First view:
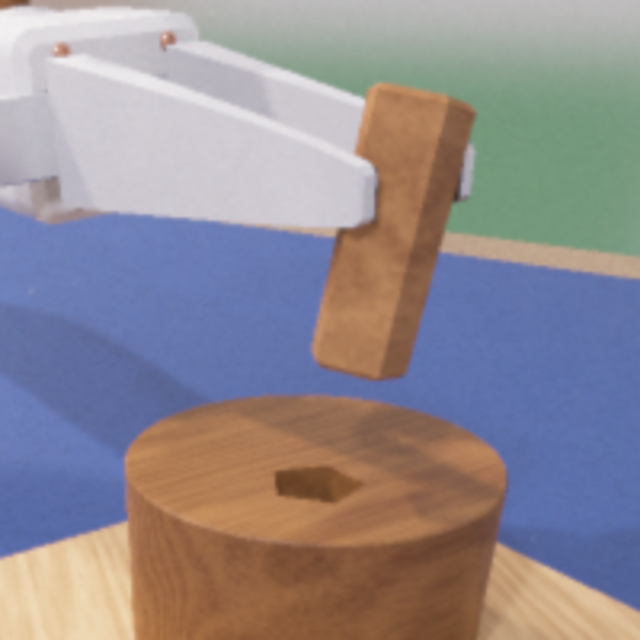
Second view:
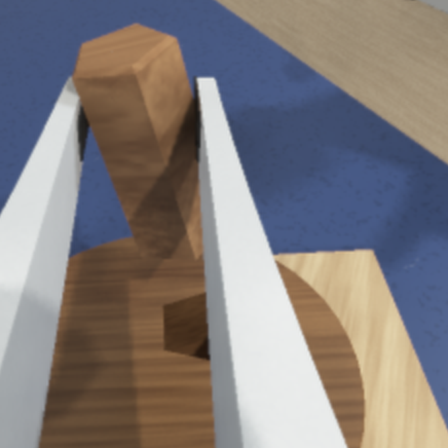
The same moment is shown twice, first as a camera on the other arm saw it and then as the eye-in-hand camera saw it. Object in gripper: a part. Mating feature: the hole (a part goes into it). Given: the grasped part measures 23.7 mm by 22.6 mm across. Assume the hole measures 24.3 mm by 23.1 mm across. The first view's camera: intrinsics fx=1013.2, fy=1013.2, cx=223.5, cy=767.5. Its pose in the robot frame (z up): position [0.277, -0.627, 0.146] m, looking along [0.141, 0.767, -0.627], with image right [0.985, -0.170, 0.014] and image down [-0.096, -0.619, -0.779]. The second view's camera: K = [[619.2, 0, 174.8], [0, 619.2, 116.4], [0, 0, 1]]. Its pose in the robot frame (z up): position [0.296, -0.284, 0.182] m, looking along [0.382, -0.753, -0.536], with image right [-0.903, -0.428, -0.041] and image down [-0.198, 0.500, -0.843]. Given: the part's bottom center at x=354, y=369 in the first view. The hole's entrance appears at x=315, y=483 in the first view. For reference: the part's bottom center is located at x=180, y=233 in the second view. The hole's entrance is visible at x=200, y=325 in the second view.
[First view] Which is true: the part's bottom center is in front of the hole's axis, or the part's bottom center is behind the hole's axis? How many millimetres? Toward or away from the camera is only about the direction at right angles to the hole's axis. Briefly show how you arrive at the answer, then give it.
The first view: bottom at x=354, y=369, hole at x=315, y=483
The second view: bottom at x=180, y=233, hole at x=200, y=325
Let g be the gap along the axis, d the offset away from the first view's camera, and s the offset to the right in the first view
s ≈ 7.0 mm
In the first view it looks 26.3 mm out along the axis: 0.92 g + 0.39 d - 0.01 s = 26.3
In the second view it looks 22.8 mm out along the axis: 0.63 g - 0.59 d + 0.51 s = 22.8
Solving: g = 29.2 mm, d = -1.4 mm
So: in front, 1.4 mm

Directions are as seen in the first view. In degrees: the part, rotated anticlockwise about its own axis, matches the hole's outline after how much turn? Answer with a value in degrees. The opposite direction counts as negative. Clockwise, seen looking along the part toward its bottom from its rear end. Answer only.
1

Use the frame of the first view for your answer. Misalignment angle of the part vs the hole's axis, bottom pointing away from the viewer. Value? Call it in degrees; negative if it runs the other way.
-8

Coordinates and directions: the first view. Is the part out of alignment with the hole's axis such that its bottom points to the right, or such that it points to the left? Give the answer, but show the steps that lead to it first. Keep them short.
Bottom at x=354, y=369
50 mm back along its center line: x=413, y=122
If it were straight, that would be at x=377, y=118
The difference has a component of 37.5 px to the right
At about 4.86 px/mm, that's 37.5 / 4.86 = 7.7 mm
Its rear end leans asin(7.7 / 50) = 9° that way, so its bottom points to the left
So: left

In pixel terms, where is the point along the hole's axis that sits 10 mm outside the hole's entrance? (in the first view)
x=318, y=445

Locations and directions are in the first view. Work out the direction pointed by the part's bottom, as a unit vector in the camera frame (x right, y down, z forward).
[-0.18, 0.83, 0.52]

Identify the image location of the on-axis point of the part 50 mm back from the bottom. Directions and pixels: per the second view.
x=125, y=67

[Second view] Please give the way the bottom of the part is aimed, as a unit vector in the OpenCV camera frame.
[0.25, 0.82, 0.52]

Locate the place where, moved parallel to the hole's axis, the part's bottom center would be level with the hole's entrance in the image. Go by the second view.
x=184, y=309

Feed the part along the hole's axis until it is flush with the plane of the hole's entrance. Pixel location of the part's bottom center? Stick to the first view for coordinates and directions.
x=343, y=487
